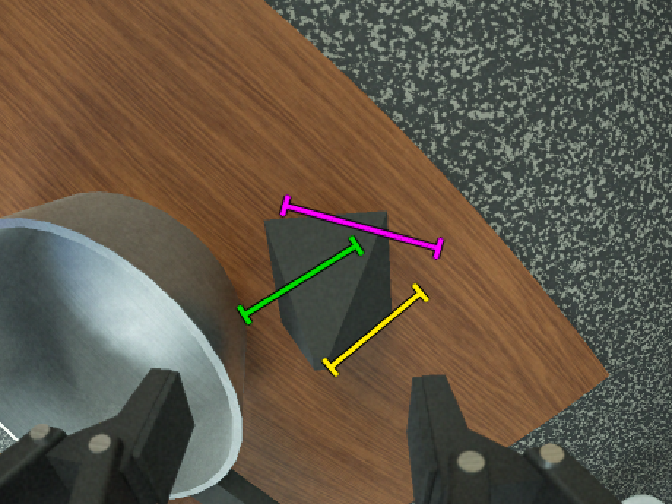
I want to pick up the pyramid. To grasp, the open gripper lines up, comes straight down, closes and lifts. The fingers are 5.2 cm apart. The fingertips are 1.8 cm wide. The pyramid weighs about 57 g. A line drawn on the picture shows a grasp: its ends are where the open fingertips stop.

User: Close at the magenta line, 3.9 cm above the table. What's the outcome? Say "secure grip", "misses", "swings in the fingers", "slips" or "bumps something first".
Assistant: misses
